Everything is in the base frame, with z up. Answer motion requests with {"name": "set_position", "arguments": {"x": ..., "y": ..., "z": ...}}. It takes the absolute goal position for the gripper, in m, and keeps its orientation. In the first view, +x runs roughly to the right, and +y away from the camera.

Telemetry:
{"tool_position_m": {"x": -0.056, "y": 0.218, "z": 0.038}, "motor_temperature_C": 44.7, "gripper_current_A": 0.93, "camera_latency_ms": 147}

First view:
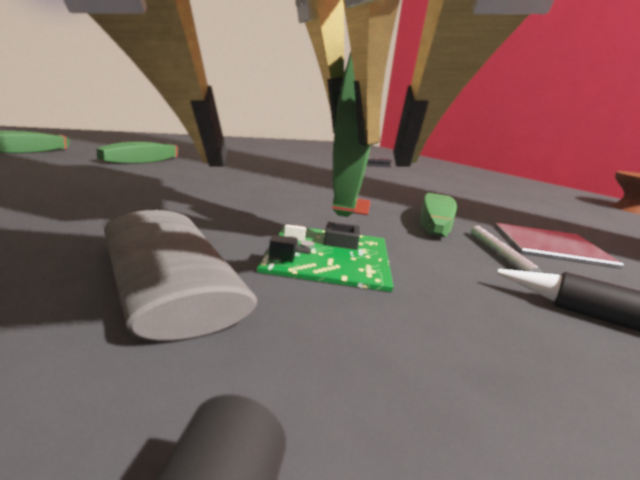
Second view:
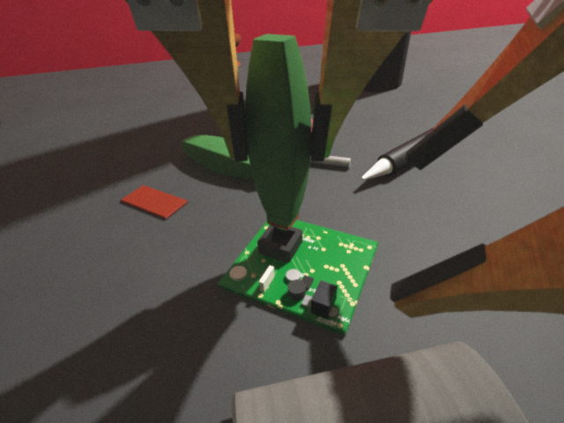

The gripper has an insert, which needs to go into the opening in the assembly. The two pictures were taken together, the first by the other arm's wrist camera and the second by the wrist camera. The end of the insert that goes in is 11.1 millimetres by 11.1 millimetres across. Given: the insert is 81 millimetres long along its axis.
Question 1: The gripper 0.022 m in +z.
{"name": "set_position", "arguments": {"x": -0.056, "y": 0.218, "z": 0.060}}
